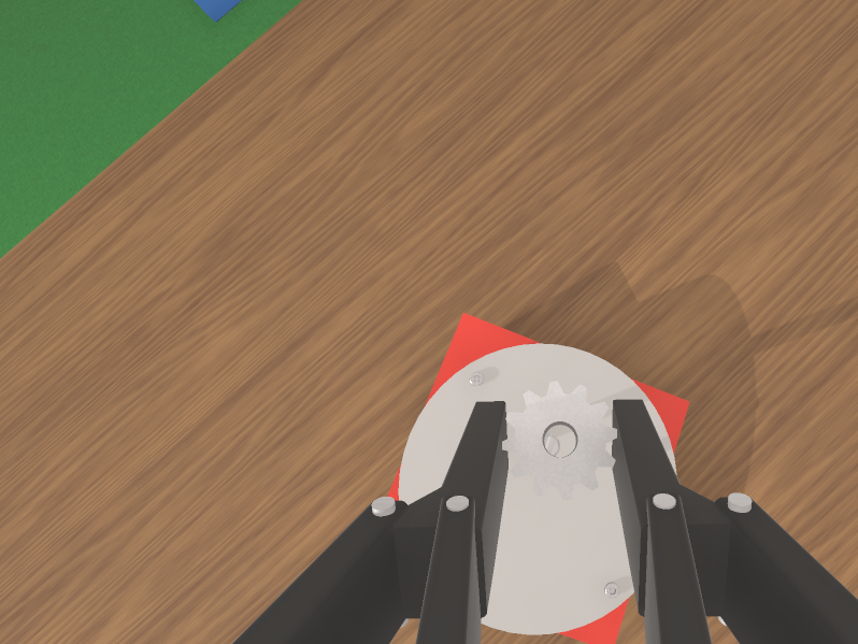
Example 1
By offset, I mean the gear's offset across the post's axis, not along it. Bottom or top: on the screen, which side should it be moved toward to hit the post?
bottom
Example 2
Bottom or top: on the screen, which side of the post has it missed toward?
top
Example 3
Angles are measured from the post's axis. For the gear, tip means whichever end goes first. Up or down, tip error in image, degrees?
Down 4°
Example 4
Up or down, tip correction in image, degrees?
Up 4°
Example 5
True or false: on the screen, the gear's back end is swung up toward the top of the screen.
True
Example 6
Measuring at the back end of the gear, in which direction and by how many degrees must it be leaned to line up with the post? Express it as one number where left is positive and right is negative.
-10°
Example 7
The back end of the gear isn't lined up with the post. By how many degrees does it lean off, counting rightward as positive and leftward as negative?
-10°
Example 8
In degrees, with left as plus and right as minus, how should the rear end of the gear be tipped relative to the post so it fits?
-10°
